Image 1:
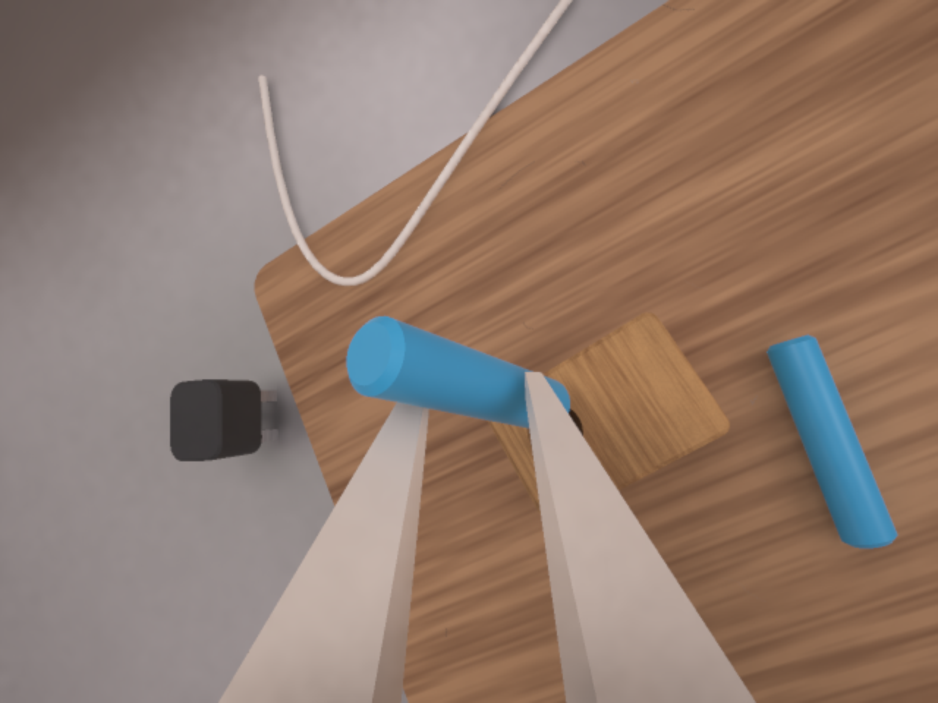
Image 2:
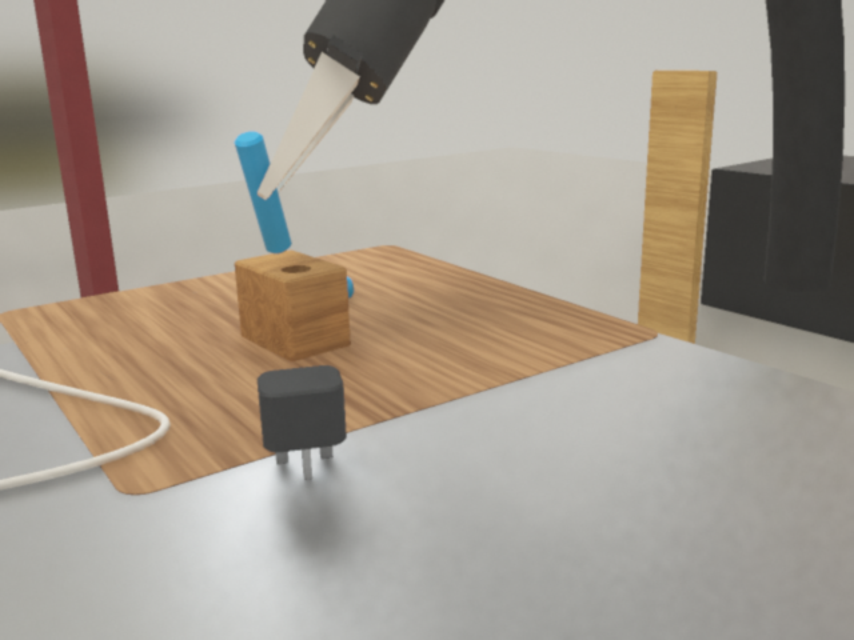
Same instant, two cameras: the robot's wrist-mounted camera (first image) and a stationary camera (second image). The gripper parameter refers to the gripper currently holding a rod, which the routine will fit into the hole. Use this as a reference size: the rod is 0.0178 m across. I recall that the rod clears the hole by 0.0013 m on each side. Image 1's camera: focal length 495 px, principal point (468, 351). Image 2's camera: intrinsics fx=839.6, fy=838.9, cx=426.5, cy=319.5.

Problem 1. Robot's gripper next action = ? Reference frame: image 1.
Swing the rod's tail end 19° right and 9° down in the image, pivoting on its leading end. Shift the rod 10 mm down in the image. Then push it straight in.
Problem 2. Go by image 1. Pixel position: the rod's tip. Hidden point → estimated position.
(548, 405)
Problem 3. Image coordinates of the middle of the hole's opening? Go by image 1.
(554, 431)
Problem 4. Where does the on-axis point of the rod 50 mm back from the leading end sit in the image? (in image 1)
(457, 379)
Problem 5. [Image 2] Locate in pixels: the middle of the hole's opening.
(296, 269)
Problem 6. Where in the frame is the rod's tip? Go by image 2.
(279, 247)
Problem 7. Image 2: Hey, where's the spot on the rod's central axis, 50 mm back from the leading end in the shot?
(260, 181)
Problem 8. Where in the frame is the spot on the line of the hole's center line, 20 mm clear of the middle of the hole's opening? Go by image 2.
(293, 239)
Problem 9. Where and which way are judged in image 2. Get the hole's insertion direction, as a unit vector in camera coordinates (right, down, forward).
[0.02, 0.95, 0.31]
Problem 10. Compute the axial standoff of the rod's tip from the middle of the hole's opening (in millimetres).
15 mm
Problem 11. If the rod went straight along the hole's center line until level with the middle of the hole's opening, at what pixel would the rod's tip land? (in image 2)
(281, 270)
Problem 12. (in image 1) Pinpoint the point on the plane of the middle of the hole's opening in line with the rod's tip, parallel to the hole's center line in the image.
(554, 404)
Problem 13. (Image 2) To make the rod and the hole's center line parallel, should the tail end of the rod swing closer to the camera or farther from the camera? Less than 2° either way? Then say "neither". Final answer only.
farther
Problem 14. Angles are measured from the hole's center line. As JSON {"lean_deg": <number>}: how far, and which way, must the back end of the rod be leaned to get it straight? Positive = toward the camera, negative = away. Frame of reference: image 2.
{"lean_deg": -19}
